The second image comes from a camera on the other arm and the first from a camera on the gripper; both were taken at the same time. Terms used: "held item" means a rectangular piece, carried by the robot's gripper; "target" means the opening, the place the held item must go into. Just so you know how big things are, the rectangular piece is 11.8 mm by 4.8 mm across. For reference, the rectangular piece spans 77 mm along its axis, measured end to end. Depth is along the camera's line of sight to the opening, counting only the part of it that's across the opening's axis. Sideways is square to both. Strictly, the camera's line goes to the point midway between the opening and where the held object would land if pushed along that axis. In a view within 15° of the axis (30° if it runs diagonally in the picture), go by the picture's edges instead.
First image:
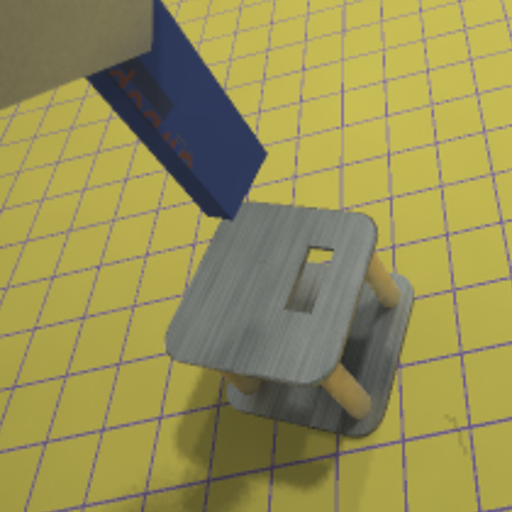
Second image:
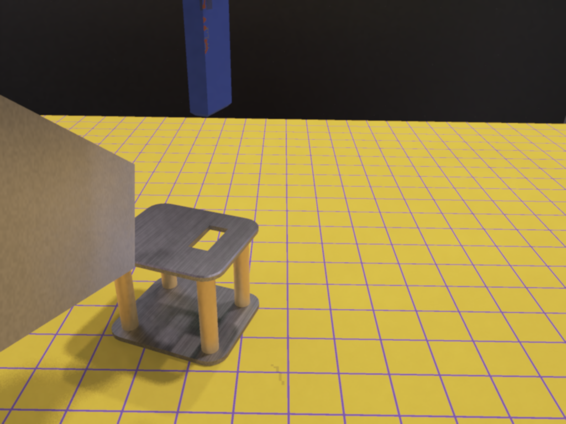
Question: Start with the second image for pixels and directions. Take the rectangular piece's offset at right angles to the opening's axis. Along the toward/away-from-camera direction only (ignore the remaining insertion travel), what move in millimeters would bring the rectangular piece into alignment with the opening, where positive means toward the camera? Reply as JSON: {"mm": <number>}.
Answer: {"mm": -4.4}
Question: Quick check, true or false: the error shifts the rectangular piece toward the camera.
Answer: True
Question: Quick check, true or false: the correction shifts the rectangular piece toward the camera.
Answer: False
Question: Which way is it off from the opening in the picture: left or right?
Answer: Right
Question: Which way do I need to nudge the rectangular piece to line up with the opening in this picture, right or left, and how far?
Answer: Left, 2.6 mm
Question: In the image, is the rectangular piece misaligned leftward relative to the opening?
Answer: No
